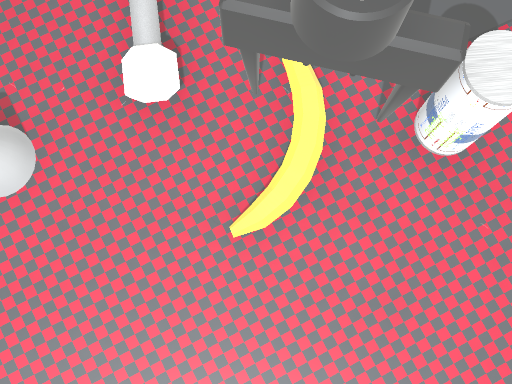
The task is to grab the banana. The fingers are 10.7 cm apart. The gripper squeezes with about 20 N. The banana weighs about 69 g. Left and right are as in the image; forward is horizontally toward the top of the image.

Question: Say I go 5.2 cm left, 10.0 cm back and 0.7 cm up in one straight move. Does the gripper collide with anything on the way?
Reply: No
